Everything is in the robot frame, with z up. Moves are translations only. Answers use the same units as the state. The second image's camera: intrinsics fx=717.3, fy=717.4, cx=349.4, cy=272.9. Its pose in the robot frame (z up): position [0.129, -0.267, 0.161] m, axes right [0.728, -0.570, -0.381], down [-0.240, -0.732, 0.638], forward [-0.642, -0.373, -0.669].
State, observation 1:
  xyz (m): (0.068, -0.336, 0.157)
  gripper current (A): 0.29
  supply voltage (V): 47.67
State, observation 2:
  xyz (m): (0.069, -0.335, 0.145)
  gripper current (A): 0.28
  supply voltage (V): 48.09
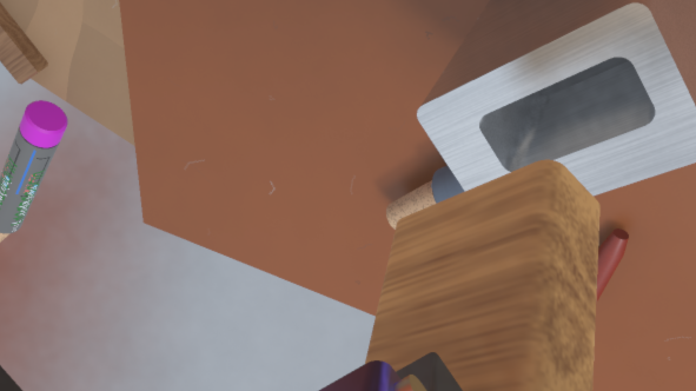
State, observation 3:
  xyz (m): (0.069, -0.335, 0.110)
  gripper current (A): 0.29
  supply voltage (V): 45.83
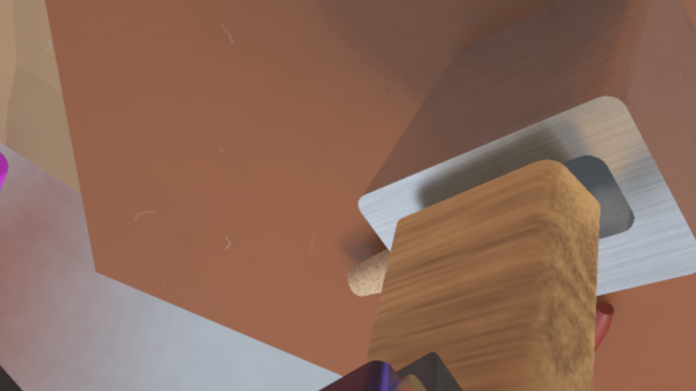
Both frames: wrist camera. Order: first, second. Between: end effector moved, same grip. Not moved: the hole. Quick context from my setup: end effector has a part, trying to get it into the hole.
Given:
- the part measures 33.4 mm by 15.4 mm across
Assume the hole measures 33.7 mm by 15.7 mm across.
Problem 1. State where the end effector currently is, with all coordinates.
(0.069, -0.335, 0.110)
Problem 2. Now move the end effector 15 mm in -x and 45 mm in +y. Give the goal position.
(0.054, -0.290, 0.110)
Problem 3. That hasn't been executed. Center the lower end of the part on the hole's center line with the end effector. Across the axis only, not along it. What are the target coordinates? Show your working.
Now at (0.069, -0.335, 0.110)
Move by (0.003, -0.005, 0.000)
x: 0.069 + 0.003 = 0.072
y: -0.335 - 0.005 = -0.340
z: 0.110 + 0.000 = 0.110
Final answer: (0.072, -0.340, 0.110)
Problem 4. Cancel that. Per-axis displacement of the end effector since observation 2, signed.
(0.000, 0.000, -0.035)
